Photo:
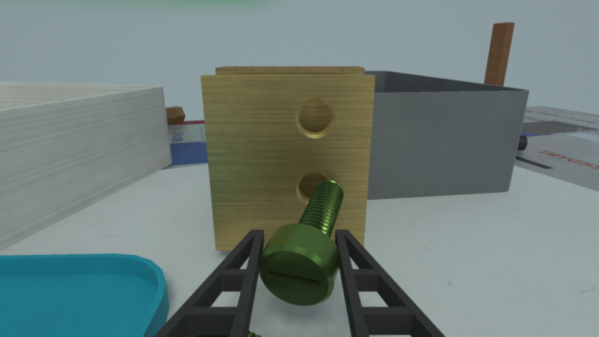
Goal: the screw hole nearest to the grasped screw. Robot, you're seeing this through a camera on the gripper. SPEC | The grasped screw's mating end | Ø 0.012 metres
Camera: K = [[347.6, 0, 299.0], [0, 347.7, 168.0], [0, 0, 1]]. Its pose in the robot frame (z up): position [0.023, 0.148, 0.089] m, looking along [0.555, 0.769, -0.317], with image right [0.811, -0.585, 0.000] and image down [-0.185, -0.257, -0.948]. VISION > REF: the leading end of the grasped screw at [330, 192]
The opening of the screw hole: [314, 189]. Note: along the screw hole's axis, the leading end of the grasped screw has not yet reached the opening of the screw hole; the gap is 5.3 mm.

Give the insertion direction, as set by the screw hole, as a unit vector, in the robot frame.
[0.59, 0.81, 0.00]
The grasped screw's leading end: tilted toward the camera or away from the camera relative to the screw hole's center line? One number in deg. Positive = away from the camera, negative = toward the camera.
-7
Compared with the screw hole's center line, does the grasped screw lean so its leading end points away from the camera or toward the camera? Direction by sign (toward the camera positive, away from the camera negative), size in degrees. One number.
7
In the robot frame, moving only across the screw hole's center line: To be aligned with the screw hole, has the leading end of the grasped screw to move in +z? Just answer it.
no
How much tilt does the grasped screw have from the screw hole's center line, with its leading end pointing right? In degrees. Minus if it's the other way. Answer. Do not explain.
18
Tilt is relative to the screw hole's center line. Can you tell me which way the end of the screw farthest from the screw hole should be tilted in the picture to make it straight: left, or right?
Right
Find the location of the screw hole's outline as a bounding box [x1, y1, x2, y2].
[298, 174, 330, 203]
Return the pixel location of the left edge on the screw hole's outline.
[298, 191]
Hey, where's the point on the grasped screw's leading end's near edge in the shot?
[327, 179]
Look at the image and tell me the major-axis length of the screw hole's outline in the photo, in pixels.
32 px
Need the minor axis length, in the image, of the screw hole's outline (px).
29 px
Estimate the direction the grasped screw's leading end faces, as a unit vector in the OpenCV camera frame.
[0.29, -0.46, 0.84]
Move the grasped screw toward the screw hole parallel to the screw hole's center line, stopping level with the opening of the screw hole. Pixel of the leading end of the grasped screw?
[328, 187]
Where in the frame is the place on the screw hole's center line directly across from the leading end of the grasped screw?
[314, 193]
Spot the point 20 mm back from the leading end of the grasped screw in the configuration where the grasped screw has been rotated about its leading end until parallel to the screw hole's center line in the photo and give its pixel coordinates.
[334, 214]
